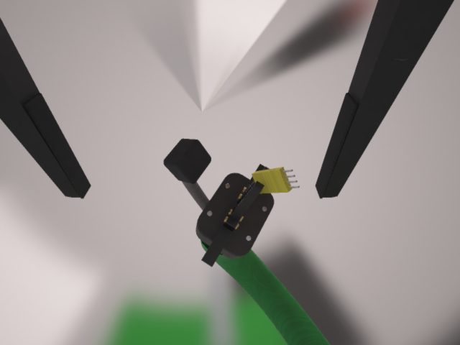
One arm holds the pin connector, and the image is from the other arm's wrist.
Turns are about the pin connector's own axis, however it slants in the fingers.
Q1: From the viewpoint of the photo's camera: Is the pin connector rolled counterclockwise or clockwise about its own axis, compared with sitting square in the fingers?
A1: Clockwise

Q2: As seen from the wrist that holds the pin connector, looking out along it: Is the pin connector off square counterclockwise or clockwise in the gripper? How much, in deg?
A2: Counterclockwise, 24°

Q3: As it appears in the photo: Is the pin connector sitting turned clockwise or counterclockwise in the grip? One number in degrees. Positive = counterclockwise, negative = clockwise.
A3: -24

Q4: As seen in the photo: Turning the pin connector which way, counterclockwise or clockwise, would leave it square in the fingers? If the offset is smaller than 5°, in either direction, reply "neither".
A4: Counterclockwise
